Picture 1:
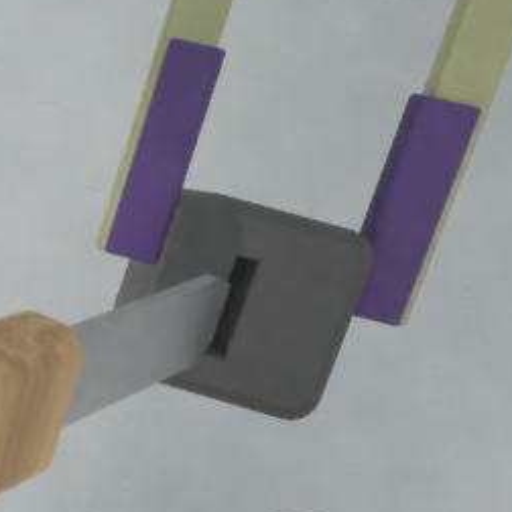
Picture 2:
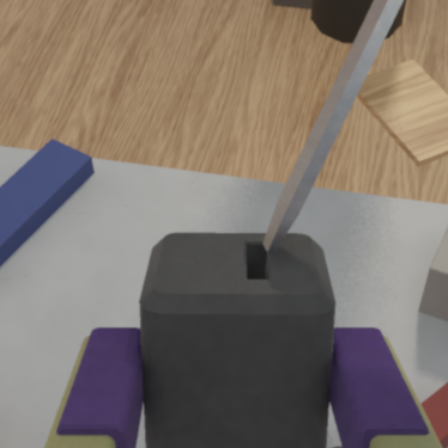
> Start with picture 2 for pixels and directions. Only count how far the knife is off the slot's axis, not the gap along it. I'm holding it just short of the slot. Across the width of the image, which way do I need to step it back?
To the left.

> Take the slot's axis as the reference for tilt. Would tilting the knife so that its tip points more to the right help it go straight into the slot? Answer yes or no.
yes

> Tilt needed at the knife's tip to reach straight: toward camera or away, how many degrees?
Away, 15°

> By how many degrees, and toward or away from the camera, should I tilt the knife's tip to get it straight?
15 degrees, away from the camera.

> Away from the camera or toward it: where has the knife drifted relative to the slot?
Away from it
